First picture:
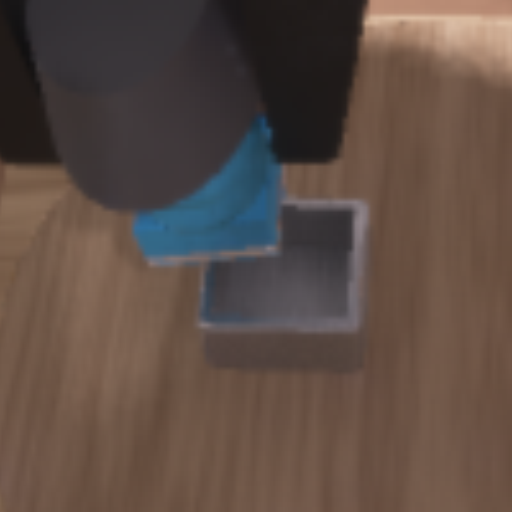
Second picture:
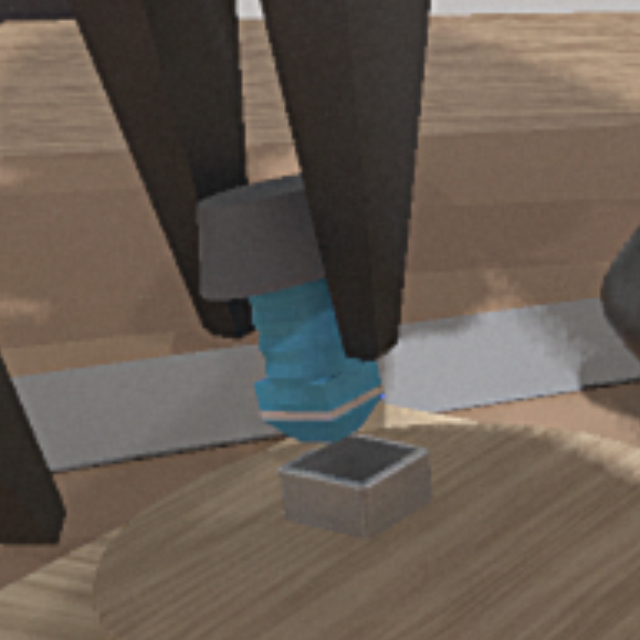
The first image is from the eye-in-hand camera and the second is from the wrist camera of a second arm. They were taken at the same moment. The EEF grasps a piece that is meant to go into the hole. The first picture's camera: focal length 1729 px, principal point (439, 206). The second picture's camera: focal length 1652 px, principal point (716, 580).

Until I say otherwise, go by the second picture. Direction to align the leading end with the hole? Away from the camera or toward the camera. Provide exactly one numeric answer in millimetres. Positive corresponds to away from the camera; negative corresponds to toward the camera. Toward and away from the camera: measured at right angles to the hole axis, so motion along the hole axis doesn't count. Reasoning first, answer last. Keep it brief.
The second picture: leading end at (330, 435), hole at (354, 457)
The first picture: leading end at (230, 233), hole at (284, 260)
Let g be the gap along the axis, d the offset away from the second picture's camera, and s the offset to the right in the second picture
s ≈ -3.1 mm
In the second picture it looks 3.8 mm out along the axis: 0.92 g + 0.38 d = 3.8
In the first picture it looks 3.6 mm out along the axis: 0.56 g + 0.72 d + 0.4 s = 3.6
Solving: g = 2.0 mm, d = 5.2 mm
Answer: -5.2
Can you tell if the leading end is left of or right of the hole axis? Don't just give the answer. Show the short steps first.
Leading end at (330, 435), hole at (354, 457)
Gap along the axis ≈ 2.1 mm
Pushed straight in, it lands at (332, 447)
Its miss has a component of 20.3 px left
Scale that way ≈ 6.57 px/mm
Offset = 20.3 / 6.57 = 3.1 mm
Answer: left
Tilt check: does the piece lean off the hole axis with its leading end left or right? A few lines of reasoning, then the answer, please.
Leading end at (330, 435)
30 mm back along its center line: (285, 245)
If it were straight, that would be at (306, 247)
The difference has a component of 21.5 px left
At about 6.91 px/mm, that's 21.5 / 6.91 = 3.1 mm
Its top leans asin(3.1 / 30) = 6° that way, so its leading end points right
Answer: right
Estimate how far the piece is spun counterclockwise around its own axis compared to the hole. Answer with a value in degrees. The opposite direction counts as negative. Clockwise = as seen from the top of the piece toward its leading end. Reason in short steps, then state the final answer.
Across its leading end, its midline runs from (313, 435) to (348, 435)
Matched to the hole, that would run from (314, 434) to (347, 435)
So it's rolled about 2° counterclockwise
Answer: 2
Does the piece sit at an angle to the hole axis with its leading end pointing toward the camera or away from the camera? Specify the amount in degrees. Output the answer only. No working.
toward, 6 degrees
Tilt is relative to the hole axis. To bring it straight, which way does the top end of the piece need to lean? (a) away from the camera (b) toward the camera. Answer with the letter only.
b
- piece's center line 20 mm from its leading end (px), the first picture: (178, 113)
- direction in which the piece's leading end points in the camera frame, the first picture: [0.16, 0.59, 0.79]
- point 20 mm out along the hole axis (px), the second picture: (339, 334)
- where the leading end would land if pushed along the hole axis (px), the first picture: (232, 244)
